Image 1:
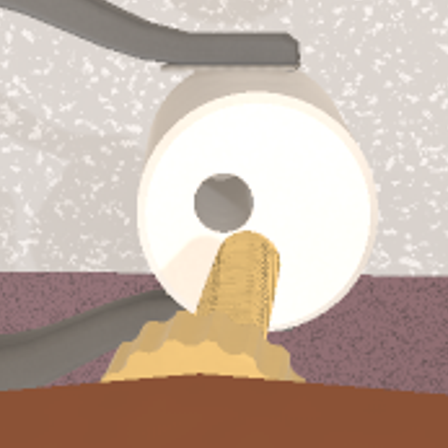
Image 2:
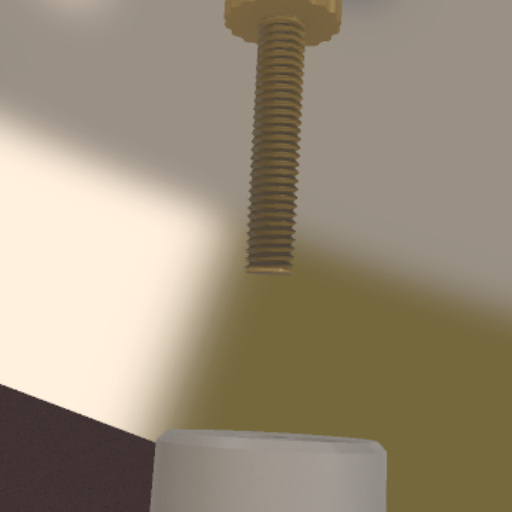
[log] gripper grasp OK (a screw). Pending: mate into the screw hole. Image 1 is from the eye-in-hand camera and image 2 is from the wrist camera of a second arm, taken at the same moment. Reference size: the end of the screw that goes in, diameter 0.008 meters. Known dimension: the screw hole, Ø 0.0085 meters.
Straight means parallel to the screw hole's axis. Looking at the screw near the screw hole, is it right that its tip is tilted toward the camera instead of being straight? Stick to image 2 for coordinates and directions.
No
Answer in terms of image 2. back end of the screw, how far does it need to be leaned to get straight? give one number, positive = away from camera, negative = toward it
+8°
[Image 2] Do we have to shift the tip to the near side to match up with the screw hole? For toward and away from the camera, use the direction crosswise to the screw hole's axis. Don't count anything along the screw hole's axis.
Yes
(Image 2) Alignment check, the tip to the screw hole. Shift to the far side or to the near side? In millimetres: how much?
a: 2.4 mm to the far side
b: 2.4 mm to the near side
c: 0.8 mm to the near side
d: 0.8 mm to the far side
b
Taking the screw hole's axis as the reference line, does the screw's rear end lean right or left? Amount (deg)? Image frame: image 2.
0 degrees
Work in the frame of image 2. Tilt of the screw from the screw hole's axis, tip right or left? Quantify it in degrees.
0 degrees
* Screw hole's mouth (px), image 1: (223, 202)
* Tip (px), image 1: (248, 261)
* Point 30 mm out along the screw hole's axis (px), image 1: (229, 275)
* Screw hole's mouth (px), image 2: (259, 435)
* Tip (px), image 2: (268, 273)
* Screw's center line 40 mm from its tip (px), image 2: (282, 30)
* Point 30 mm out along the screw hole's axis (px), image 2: (269, 236)
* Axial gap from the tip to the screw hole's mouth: 24.7 mm
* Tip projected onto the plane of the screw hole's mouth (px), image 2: (260, 435)
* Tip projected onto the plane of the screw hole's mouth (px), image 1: (240, 204)
